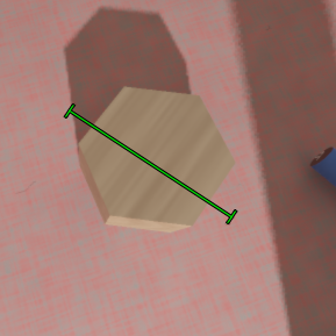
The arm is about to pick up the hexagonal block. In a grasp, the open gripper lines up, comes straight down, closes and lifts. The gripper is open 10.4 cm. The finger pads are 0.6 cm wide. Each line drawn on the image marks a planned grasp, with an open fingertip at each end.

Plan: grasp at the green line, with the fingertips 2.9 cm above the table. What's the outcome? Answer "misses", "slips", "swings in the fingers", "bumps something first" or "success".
success
